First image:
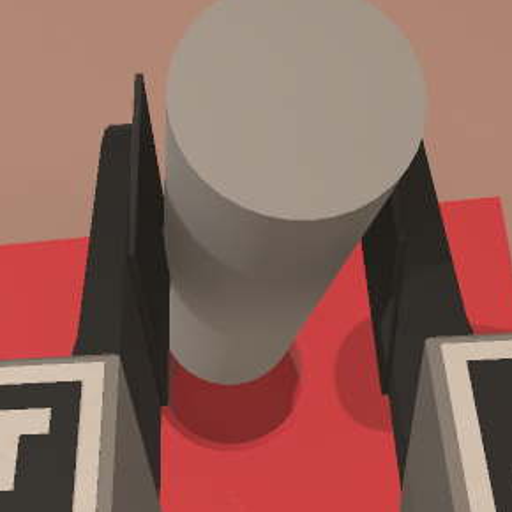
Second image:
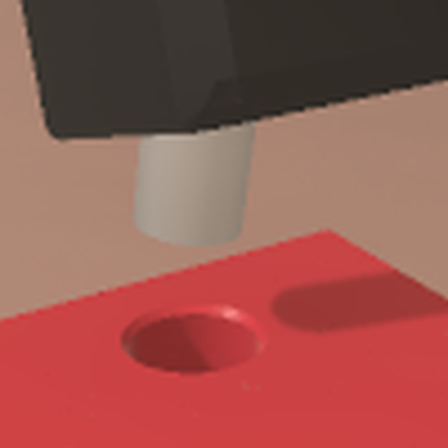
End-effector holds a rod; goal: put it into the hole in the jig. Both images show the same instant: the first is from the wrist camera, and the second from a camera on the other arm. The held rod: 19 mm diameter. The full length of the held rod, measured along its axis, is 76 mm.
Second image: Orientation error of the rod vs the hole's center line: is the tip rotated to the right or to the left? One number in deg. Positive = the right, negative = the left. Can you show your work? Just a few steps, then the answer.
Tip at (187, 223)
10 mm back along its center line: (193, 168)
If it were straight, that would be at (186, 168)
The difference has a component of 7.8 px to the right
At about 5.9 px/mm, that's 7.8 / 5.9 = 1.3 mm
Its rear end leans asin(1.3 / 10) = 7° that way, so its tip points to the left
Answer: -7
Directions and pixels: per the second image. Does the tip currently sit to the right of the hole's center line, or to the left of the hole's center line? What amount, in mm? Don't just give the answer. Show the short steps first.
Tip at (187, 223), hole at (193, 337)
Gap along the axis ≈ 20.9 mm
Pushed straight in, it lands at (190, 330)
Its miss has a component of 3.2 px to the left
Scale that way ≈ 5.57 px/mm
Offset = 3.2 / 5.57 = 0.6 mm
Answer: 0.6 mm left
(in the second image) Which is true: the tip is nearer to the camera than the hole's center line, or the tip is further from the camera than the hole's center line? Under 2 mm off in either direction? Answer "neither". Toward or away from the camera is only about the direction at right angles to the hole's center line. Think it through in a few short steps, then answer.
The second image: tip at (187, 223), hole at (193, 337)
The first image: tip at (228, 318), hole at (231, 369)
Let g be the gap along the axis, d the offset away from the second image's camera, and s the offset to the right in the second image
s ≈ -0.6 mm
In the second image it looks 19.7 mm out along the axis: 0.88 g + 0.47 d = 19.7
In the first image it looks 7.2 mm out along the axis: 0.23 g + 0.77 d - 0.6 s = 7.2
Solving: g = 21.0 mm, d = 2.6 mm
Answer: Further
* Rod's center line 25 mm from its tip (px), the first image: (241, 274)
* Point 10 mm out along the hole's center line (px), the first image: (227, 355)
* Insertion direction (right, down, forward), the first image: [0.07, 0.33, 0.94]
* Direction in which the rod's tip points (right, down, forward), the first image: [-0.05, 0.28, 0.96]
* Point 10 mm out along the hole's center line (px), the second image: (192, 286)
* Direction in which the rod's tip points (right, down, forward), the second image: [-0.12, 0.85, 0.51]
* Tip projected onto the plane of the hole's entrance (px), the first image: (235, 353)
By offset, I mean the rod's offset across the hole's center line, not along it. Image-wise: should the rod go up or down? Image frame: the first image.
Down
